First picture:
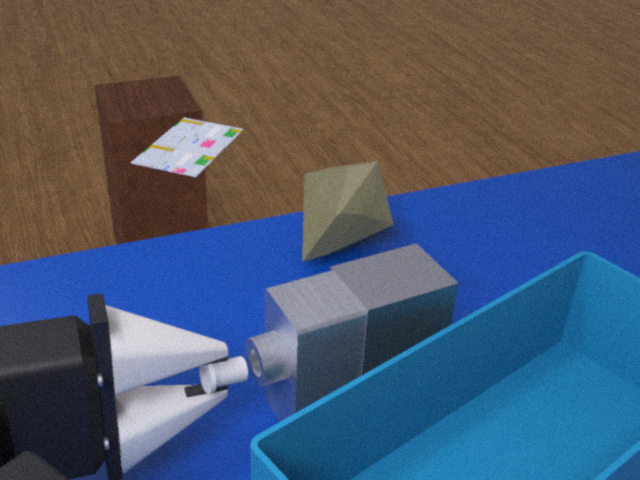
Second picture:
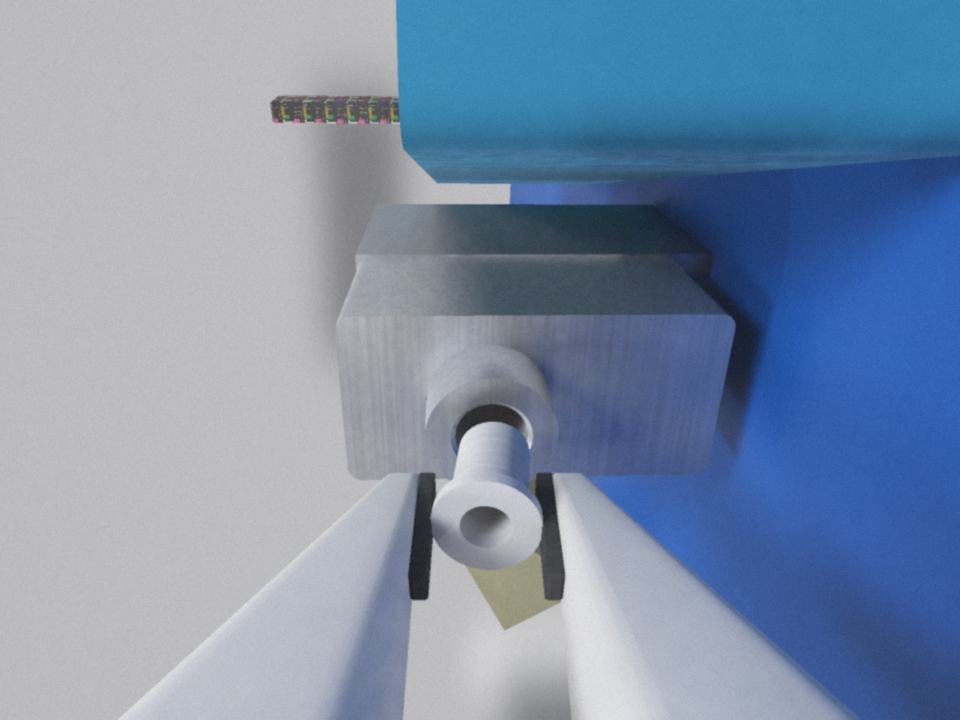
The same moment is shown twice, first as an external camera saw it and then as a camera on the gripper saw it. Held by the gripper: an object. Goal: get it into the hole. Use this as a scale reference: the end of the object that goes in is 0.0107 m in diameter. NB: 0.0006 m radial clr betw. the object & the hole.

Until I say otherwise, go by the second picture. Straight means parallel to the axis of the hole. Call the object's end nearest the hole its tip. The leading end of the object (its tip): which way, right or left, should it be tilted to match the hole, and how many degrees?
Left, 7°
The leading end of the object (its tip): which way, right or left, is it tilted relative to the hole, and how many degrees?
Right, 7°
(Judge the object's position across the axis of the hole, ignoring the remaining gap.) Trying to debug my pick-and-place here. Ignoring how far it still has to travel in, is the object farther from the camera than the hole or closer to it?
Closer
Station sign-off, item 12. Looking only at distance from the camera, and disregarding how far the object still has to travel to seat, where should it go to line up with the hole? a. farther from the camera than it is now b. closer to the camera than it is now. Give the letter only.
a
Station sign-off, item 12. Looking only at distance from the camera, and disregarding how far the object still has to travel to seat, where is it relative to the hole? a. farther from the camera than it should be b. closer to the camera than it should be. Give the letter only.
b
